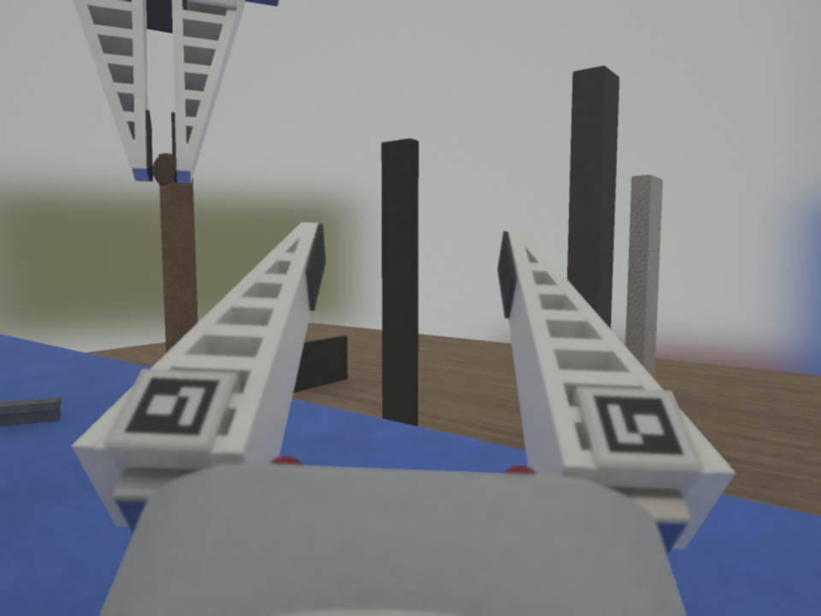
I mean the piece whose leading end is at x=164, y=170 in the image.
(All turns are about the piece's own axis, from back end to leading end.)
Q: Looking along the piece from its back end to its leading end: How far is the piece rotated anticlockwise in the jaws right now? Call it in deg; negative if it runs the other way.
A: 11

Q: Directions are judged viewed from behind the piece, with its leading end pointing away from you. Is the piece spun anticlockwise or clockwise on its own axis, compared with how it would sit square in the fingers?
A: anticlockwise

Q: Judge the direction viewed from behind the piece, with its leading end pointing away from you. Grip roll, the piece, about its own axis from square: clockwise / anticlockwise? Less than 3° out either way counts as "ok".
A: anticlockwise
